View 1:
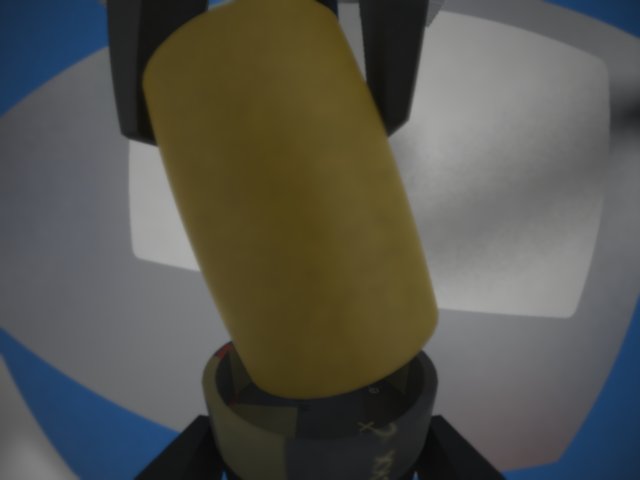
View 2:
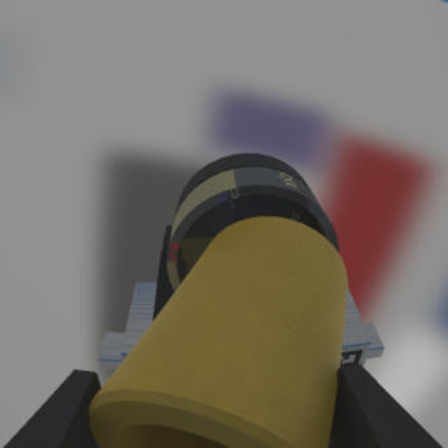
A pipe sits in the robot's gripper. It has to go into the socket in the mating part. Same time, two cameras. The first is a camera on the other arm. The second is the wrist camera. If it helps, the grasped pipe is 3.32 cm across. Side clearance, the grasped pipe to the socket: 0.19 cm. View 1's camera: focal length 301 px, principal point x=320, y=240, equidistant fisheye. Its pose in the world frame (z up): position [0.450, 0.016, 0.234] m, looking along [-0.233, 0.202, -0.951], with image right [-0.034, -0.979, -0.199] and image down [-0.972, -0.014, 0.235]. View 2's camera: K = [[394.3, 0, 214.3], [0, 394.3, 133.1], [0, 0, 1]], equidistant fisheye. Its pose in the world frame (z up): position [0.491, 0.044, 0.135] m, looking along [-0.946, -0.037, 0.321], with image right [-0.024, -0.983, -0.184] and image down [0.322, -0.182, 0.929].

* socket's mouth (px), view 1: x=319, y=366
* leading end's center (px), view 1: x=340, y=332
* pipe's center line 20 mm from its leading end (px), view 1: x=298, y=219
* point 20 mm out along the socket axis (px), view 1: x=319, y=256
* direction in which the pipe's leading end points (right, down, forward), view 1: [0.33, 0.93, 0.14]
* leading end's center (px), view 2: x=272, y=282
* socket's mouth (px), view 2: x=254, y=265
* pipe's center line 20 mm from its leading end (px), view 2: x=250, y=342
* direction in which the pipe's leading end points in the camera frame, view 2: [0.33, -0.23, 0.92]
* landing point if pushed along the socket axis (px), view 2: x=268, y=266
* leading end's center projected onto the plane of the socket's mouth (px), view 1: x=339, y=366
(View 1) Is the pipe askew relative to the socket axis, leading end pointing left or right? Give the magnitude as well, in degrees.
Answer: right, 19.4 degrees
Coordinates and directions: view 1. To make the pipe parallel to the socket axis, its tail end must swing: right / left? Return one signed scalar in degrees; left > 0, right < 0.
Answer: -19.4
